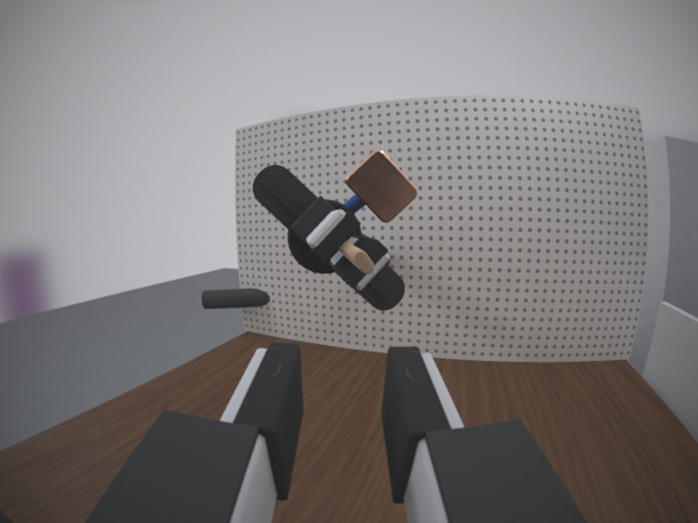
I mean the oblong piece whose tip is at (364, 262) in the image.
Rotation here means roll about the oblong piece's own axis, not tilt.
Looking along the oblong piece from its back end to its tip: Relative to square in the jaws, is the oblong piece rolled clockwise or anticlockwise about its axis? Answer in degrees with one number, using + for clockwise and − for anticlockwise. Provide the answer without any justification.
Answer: -11
